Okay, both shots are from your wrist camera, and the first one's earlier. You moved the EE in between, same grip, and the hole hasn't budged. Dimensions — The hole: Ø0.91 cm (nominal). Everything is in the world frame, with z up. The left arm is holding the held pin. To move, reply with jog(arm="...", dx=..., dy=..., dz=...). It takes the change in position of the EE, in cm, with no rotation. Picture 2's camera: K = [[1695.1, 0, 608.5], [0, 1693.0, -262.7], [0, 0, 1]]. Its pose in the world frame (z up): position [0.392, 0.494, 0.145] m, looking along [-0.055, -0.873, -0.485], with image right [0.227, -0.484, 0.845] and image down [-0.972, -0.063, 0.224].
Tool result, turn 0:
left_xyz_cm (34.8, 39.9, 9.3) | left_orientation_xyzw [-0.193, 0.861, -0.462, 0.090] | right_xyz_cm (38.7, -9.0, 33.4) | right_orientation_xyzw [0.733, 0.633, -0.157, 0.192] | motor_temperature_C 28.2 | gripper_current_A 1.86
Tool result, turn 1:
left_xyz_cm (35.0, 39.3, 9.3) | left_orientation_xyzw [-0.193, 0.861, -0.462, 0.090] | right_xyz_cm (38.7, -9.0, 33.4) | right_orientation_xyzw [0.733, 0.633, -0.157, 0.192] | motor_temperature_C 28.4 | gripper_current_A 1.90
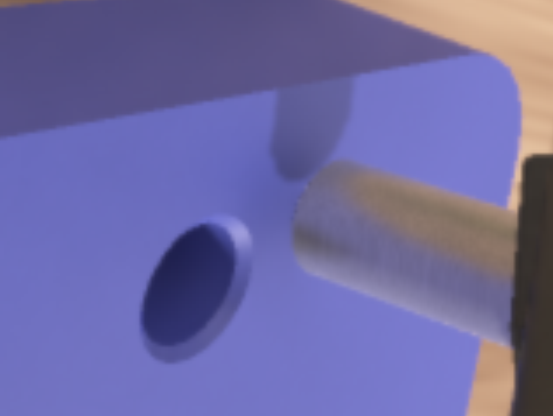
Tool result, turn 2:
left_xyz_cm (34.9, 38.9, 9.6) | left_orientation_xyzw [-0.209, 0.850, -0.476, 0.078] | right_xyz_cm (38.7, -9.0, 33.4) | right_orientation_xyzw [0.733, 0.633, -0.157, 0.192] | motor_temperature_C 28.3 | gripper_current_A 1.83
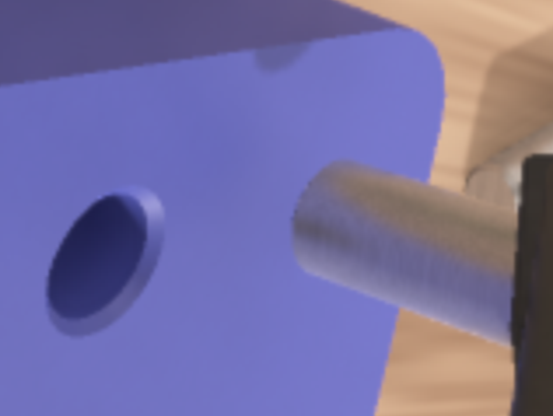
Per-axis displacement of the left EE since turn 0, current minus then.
(0.1, -1.0, 0.3)
